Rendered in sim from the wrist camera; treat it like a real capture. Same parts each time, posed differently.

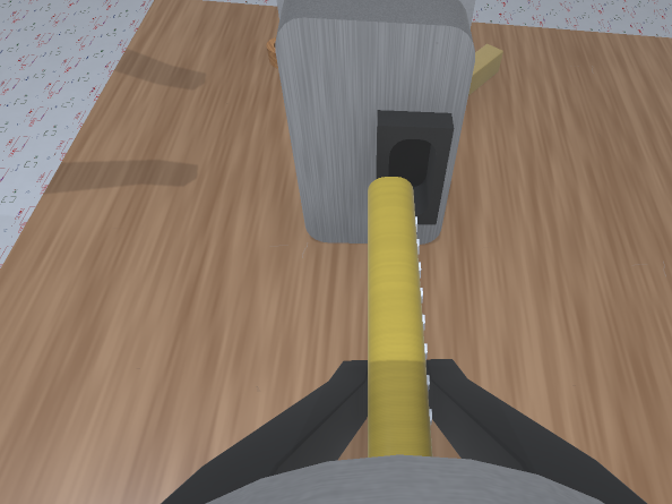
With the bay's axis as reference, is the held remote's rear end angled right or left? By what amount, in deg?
0°

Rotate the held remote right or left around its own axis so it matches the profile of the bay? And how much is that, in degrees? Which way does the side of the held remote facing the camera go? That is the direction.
Right, 4°

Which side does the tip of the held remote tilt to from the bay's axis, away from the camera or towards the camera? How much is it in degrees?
0°

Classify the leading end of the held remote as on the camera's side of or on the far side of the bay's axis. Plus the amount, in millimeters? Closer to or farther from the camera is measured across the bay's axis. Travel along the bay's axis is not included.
Far side, 6.1 mm

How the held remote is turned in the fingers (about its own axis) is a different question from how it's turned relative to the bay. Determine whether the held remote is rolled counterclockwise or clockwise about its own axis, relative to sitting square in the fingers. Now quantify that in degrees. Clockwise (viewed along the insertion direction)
0°
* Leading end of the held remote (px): (391, 214)
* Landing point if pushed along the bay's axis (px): (390, 193)

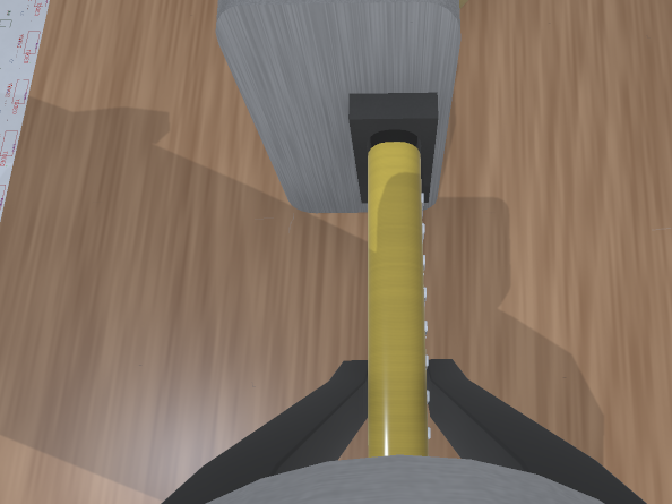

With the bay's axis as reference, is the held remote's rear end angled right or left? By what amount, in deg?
0°

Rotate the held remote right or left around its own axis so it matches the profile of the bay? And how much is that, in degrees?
0°

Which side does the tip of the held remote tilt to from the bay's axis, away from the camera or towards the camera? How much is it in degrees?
0°

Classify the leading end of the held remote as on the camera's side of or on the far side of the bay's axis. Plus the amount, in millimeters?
0.0 mm

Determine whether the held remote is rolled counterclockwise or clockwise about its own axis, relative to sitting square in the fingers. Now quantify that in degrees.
0°
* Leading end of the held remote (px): (394, 176)
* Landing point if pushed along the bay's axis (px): (394, 167)
